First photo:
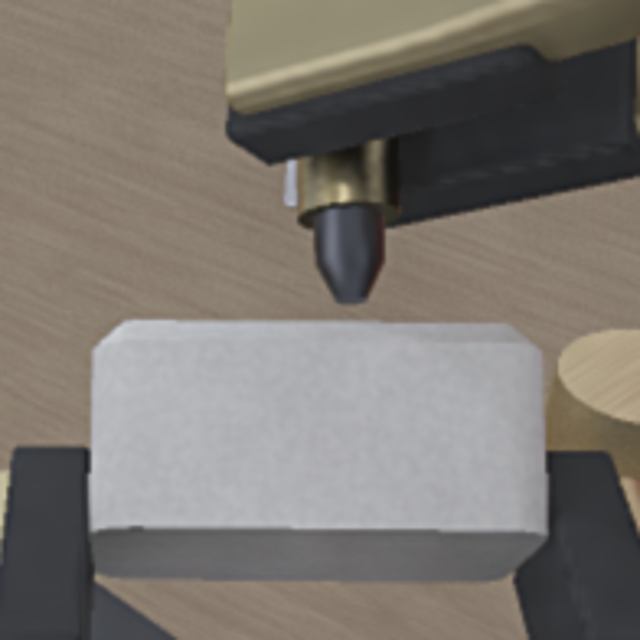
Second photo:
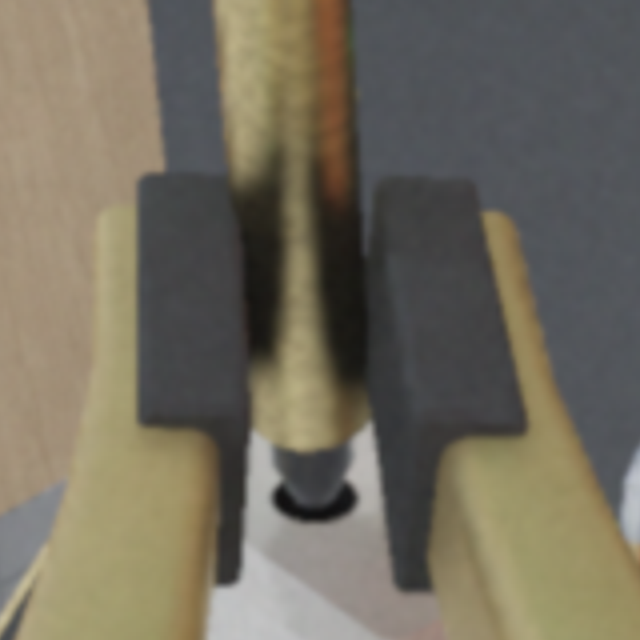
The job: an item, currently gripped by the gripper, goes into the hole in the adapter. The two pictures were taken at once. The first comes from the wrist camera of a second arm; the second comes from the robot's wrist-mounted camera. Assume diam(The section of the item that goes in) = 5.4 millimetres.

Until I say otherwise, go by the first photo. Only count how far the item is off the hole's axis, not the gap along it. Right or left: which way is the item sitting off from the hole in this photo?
right

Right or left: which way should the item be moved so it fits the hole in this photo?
left

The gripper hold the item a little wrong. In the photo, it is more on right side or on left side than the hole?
Right side

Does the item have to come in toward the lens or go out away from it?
out

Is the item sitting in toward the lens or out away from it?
in

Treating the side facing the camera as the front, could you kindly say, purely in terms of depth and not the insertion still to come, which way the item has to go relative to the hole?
Toward the back
